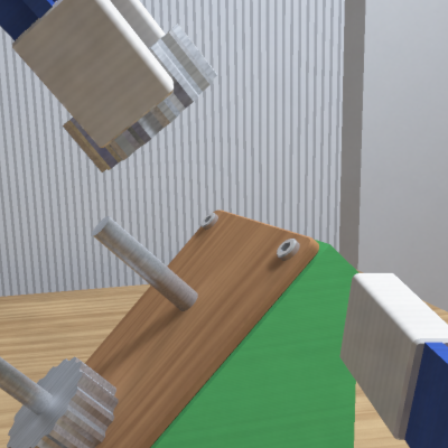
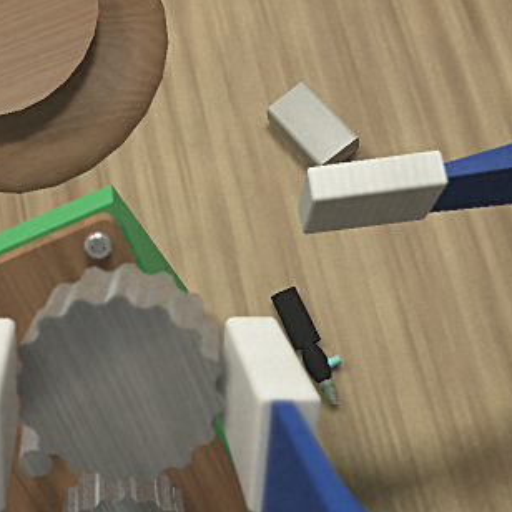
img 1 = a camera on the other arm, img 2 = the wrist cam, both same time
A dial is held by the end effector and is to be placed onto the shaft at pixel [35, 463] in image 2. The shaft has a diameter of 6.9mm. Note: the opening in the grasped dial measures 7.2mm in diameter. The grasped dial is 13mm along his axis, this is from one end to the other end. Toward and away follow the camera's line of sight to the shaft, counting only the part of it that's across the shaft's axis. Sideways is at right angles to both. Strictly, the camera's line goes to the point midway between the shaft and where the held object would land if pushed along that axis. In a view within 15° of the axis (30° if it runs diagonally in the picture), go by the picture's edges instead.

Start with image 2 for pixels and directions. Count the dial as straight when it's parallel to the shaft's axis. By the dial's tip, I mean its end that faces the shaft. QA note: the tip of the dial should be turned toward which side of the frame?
Left
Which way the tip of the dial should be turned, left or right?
It should be turned to the left.
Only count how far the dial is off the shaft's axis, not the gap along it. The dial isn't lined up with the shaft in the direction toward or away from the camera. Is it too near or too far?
Too near
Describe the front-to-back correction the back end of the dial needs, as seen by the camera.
Leaning away from the camera
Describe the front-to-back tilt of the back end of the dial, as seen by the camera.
Leaning toward the camera
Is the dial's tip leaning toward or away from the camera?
It's leaning away from the camera.
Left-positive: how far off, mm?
-16 mm
